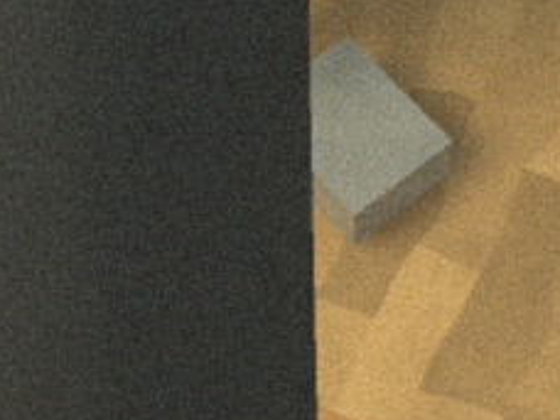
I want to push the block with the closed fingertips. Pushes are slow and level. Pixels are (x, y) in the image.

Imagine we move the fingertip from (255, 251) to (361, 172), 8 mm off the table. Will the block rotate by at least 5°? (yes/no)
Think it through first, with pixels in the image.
In the image, it goes mostly right.
The center of mass is at (350, 140). Projected to the push's height, it's at (350, 145).
The push's line passes below the center of mass.
Pushing right, below the center of mass, turns it counterclockwise.
Answer: yes
